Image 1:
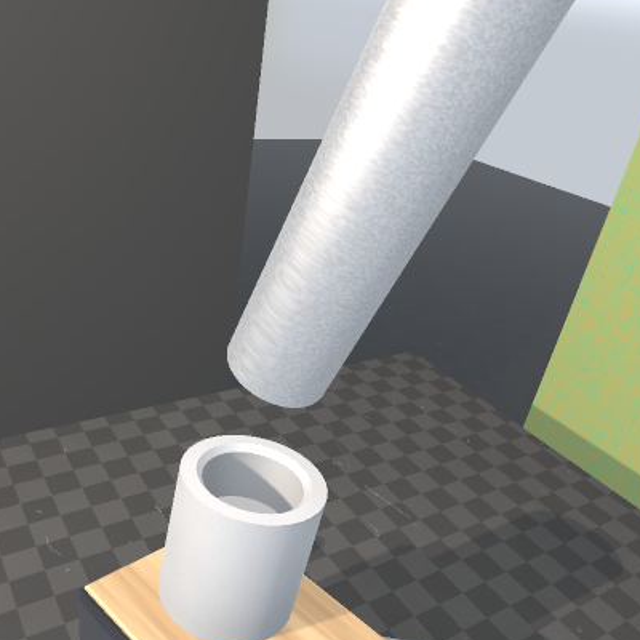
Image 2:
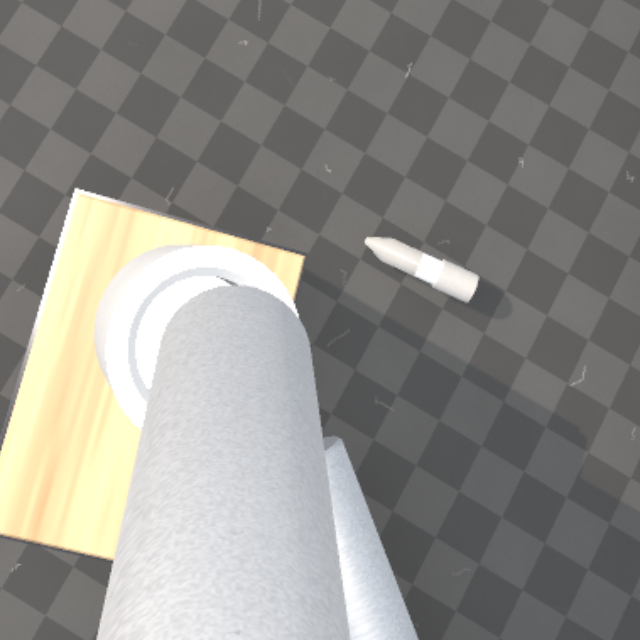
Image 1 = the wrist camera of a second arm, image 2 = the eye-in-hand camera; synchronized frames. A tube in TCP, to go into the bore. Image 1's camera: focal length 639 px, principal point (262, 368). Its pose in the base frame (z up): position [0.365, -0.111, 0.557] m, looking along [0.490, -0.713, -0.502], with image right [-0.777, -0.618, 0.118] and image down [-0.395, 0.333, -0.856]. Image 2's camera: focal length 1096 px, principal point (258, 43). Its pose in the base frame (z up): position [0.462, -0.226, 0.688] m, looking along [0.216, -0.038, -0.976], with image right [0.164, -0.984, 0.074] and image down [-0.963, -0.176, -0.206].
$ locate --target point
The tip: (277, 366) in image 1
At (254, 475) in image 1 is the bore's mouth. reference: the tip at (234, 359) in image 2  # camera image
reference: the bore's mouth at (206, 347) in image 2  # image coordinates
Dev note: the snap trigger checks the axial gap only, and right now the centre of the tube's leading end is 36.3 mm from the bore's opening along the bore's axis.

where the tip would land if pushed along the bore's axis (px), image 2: (205, 341)
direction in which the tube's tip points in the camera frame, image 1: [-0.36, 0.68, 0.64]
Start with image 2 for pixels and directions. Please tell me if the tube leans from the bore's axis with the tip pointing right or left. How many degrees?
right, 11 deg
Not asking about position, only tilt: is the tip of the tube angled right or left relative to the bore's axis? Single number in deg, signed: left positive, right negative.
-11
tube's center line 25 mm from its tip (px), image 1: (314, 298)
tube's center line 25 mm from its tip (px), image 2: (232, 417)
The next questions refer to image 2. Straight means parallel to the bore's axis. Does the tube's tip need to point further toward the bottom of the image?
Yes
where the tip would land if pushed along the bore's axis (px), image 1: (251, 474)
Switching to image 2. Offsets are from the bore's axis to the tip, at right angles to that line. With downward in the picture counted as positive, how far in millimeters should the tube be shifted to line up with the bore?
+1.2 mm
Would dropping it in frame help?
Yes
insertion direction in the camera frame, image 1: [-0.21, 0.89, 0.41]
